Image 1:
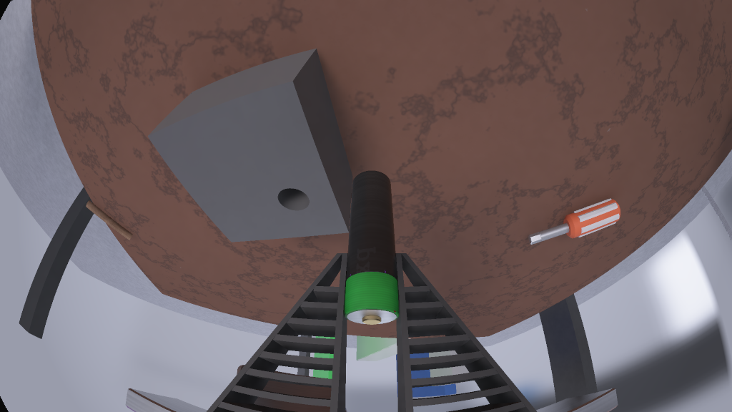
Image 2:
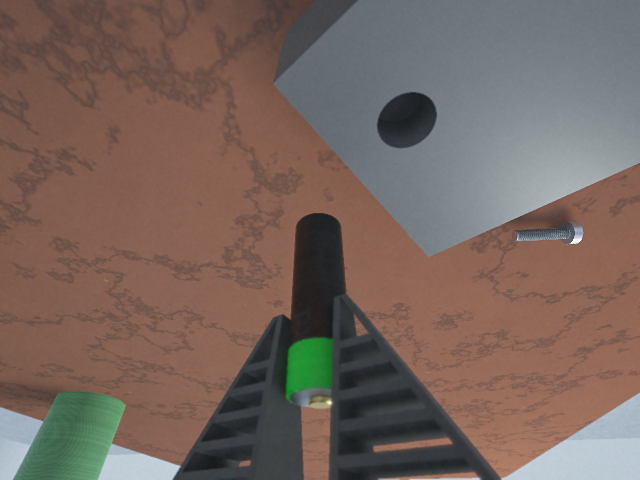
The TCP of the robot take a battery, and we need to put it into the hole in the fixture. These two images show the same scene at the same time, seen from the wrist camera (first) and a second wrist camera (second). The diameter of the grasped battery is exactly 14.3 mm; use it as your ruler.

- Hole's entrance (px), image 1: (293, 199)
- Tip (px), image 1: (371, 184)
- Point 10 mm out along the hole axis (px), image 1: (289, 217)
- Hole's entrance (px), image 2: (406, 122)
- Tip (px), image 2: (318, 229)
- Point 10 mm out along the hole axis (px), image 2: (414, 142)
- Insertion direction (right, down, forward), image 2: [0.01, -0.74, 0.67]
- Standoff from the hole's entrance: 6.7 mm
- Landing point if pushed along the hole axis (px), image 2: (318, 214)
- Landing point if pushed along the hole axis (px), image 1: (371, 172)
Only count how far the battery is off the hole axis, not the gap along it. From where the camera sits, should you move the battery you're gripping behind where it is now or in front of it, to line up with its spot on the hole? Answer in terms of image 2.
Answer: In front
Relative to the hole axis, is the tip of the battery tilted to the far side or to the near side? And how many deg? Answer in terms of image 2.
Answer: Near side, 1 degree
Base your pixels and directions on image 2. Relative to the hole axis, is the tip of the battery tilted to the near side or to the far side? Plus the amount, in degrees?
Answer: Near side, 1 degree
